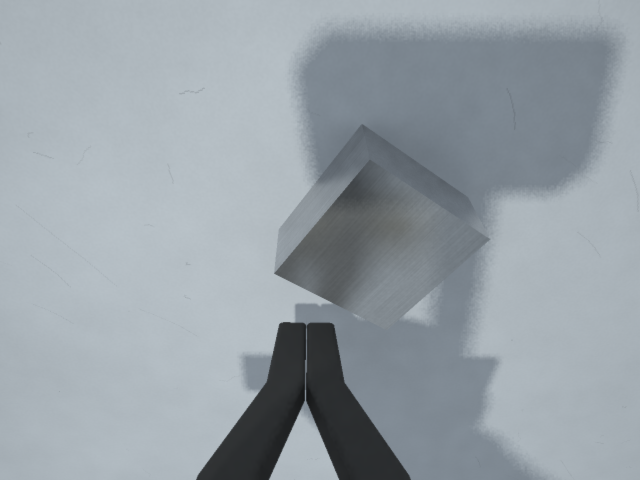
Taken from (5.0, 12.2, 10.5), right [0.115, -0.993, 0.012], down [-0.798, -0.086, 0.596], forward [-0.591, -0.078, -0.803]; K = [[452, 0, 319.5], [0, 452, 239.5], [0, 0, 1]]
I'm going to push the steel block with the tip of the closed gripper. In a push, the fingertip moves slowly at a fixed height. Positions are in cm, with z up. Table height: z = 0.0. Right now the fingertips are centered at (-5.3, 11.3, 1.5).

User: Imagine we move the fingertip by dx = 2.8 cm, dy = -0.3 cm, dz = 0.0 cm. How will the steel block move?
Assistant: It slides, and turns clockwise by about 10° (seen from above).

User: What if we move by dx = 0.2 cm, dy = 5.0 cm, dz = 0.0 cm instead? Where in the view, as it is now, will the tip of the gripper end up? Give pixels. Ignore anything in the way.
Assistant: (132, 318)

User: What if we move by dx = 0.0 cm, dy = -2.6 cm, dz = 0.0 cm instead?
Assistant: (391, 340)

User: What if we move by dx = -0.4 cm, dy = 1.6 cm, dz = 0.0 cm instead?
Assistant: (250, 341)
